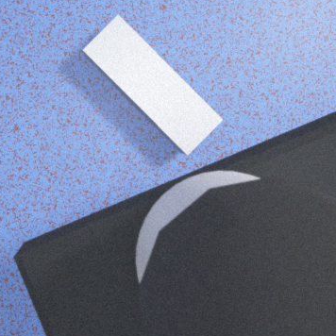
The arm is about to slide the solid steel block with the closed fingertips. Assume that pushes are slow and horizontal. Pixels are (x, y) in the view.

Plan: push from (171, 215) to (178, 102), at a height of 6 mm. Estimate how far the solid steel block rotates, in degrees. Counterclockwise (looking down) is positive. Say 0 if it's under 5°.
27
